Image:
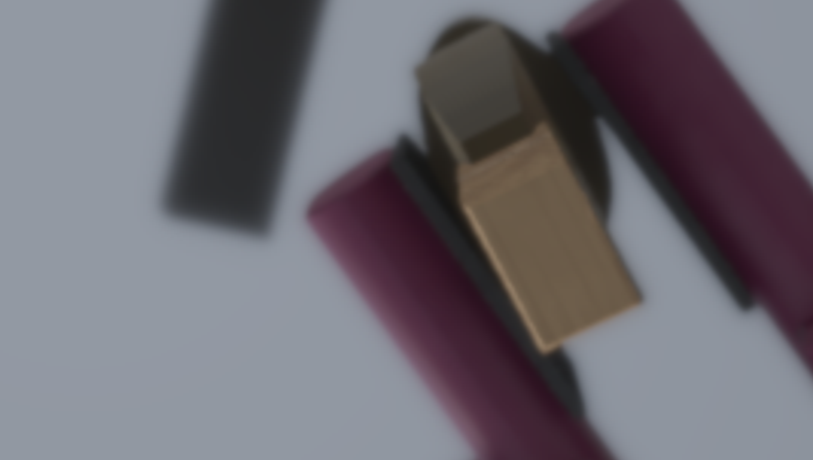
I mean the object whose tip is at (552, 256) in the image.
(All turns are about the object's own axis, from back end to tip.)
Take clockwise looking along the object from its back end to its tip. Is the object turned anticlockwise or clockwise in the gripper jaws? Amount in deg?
7° anticlockwise
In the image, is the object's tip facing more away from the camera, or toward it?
toward
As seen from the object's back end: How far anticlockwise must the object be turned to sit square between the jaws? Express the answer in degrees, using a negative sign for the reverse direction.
-7
